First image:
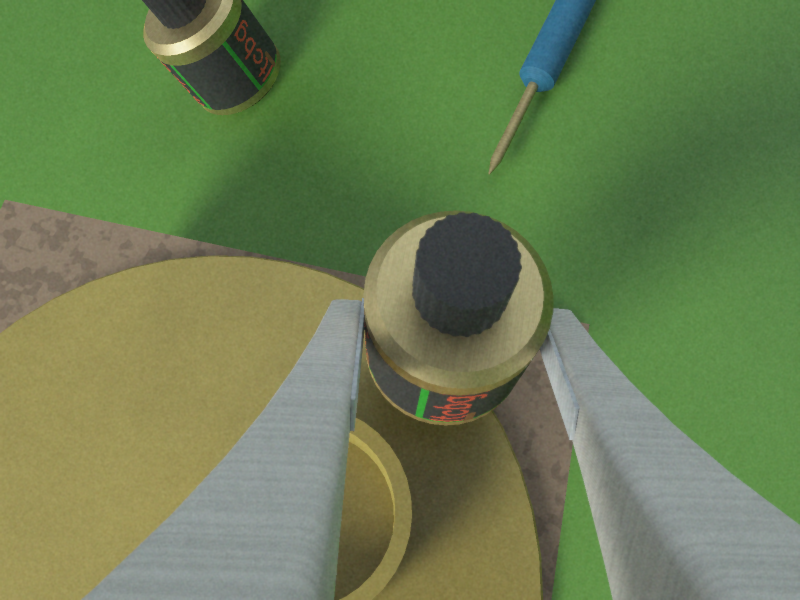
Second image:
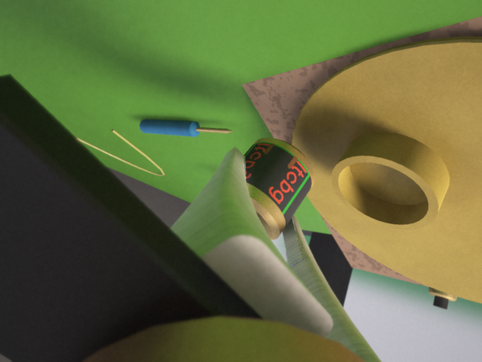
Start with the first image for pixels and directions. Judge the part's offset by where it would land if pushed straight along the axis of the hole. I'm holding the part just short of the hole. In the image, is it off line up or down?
up
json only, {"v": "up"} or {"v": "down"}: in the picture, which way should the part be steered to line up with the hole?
{"v": "down"}
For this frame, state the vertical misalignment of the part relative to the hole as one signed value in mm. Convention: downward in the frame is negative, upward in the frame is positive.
+29.9 mm
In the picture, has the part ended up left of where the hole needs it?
No
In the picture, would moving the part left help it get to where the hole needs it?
Yes
